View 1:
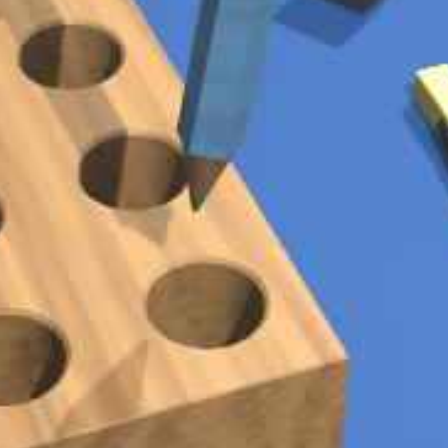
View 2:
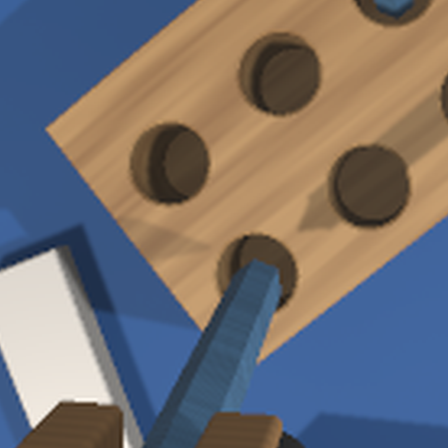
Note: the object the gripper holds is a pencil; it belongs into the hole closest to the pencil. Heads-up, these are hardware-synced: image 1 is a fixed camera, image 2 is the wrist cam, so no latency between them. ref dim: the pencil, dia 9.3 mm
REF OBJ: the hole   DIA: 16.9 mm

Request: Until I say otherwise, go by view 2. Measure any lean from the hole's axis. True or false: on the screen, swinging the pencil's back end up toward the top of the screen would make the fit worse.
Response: False

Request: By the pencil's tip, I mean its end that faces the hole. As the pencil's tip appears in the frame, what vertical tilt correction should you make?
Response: Tip tilted down

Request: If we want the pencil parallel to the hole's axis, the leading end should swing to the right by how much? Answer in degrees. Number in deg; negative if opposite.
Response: 1.4

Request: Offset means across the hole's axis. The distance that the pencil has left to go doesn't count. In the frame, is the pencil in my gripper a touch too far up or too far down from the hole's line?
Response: up

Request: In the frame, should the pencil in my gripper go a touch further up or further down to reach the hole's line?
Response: down
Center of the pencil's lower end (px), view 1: (195, 209)
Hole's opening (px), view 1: (205, 301)
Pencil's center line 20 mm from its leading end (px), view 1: (217, 101)
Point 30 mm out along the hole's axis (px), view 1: (209, 141)
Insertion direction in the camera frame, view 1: [0.01, 0.77, 0.63]
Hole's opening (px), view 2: (255, 275)
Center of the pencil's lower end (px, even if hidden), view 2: (264, 267)
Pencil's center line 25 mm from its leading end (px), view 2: (250, 298)
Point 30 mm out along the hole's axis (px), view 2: (234, 290)
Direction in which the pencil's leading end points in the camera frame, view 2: [0.03, -0.27, 0.96]
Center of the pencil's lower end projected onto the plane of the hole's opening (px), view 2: (273, 261)
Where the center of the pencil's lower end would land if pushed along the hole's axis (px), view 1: (193, 279)

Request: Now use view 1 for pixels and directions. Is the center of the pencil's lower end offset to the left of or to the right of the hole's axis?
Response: Left

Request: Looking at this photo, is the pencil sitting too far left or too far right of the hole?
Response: It's sitting too far left.
